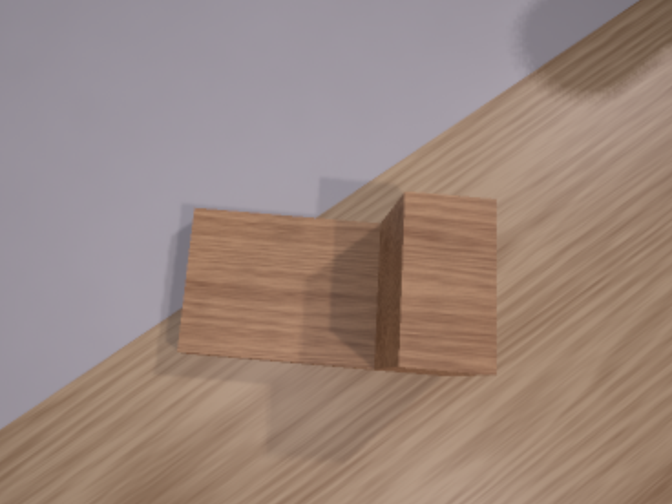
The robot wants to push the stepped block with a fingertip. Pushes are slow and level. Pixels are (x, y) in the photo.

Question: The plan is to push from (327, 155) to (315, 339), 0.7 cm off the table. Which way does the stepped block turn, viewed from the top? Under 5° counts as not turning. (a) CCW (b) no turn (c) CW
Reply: a
